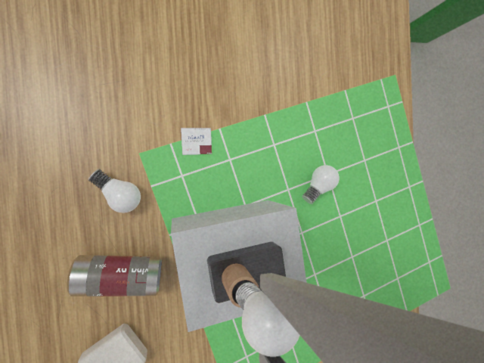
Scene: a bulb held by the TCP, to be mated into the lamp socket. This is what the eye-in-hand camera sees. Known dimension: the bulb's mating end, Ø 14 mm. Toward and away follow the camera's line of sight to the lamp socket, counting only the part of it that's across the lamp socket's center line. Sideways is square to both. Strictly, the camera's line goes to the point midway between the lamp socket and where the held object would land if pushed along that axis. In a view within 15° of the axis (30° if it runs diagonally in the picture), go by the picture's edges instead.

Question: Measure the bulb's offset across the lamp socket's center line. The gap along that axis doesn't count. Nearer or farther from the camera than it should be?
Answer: nearer
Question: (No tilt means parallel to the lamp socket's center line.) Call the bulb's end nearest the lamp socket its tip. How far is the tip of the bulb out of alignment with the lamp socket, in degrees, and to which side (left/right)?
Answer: 6 degrees, left
